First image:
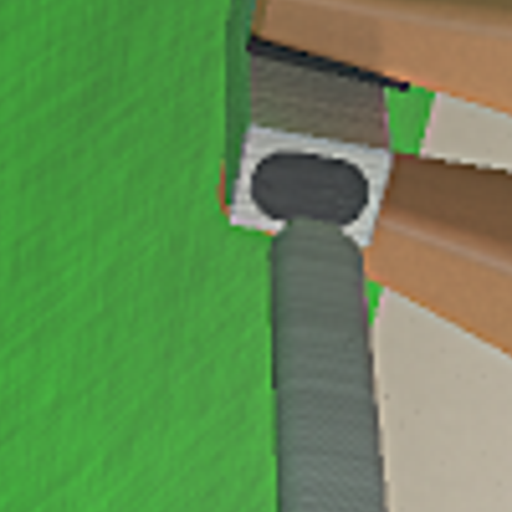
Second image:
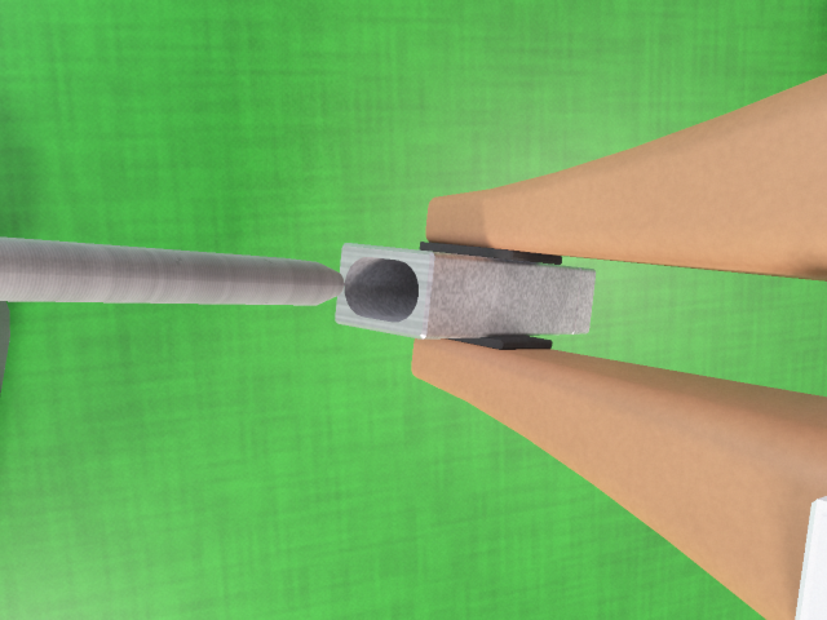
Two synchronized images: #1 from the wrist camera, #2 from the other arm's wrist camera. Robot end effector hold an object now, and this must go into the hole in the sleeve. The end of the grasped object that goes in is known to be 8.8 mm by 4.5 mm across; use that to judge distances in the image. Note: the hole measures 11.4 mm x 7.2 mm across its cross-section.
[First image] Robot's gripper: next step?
It's lined up and straight, so guide it straight in.
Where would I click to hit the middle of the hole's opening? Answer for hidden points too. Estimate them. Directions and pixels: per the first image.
[309, 190]
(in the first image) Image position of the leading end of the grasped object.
[313, 233]
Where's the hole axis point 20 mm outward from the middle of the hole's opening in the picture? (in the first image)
[316, 300]
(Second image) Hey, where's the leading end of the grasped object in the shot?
[326, 282]
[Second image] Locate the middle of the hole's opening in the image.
[380, 289]
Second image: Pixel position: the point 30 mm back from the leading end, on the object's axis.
[61, 270]
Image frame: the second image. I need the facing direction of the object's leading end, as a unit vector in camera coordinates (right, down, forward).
[0.62, 0.01, 0.79]
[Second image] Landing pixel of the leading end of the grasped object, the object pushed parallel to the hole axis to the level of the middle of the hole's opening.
[380, 285]
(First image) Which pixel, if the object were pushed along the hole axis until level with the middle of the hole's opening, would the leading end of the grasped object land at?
[310, 185]
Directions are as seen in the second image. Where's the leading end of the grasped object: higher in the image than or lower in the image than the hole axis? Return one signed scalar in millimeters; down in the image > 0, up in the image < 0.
-0.4
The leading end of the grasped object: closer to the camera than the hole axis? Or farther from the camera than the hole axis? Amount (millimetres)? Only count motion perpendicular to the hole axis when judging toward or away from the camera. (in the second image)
0.0 mm
